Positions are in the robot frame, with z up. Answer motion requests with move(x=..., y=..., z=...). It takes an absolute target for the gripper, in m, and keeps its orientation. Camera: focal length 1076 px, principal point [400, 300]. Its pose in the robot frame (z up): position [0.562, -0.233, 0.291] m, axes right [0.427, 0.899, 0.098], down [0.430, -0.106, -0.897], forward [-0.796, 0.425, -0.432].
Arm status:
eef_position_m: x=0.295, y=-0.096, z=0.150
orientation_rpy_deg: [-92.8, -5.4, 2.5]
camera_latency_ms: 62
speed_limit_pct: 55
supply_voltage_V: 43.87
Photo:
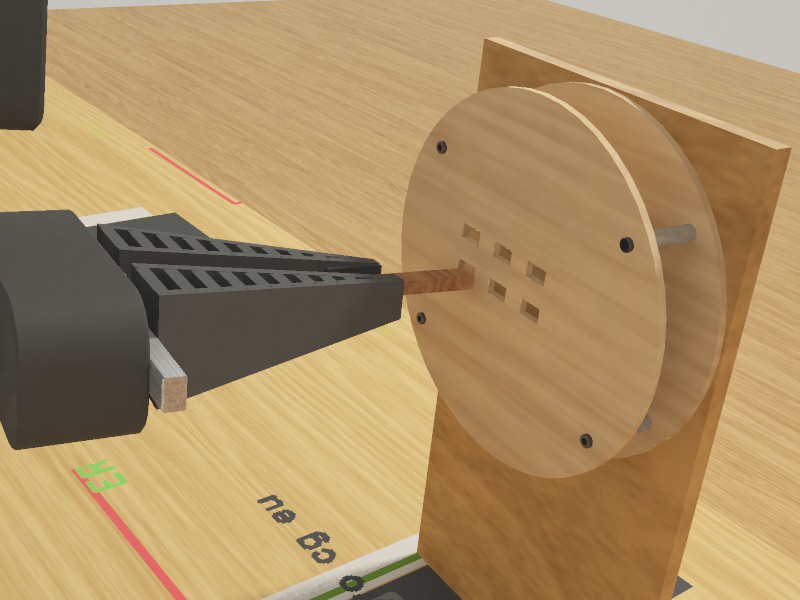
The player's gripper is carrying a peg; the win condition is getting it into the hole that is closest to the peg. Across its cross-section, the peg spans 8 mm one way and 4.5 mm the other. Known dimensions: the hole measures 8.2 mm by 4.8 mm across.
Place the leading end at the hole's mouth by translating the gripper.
move(x=0.293, y=-0.096, z=0.152)

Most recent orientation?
[-92.8, -5.4, 2.5]

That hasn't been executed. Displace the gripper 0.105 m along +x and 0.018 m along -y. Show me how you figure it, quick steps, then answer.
Now at x=0.295, y=-0.096, z=0.150
Move by x=0.105, y=-0.018, z=0.000
x: 0.295 + 0.105 = 0.400
y: -0.096 - 0.018 = -0.114
z: 0.150 + 0.000 = 0.150
Final answer: move(x=0.400, y=-0.114, z=0.150)
